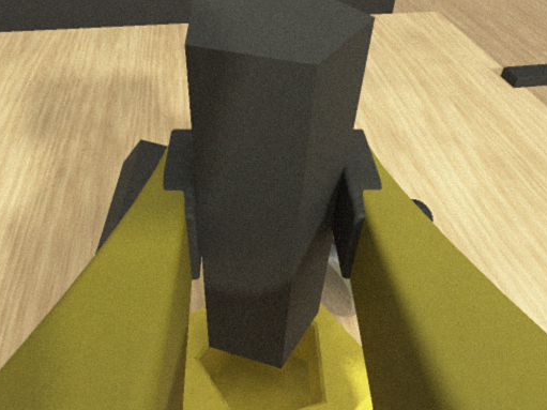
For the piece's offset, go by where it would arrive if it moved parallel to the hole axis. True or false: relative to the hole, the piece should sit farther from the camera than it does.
False

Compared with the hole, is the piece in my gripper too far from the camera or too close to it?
It's too far from the camera.

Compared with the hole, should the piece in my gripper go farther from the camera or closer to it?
It should go closer to the camera.

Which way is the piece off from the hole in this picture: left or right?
left

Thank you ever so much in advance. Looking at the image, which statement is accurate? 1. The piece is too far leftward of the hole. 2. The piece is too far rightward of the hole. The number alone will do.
1
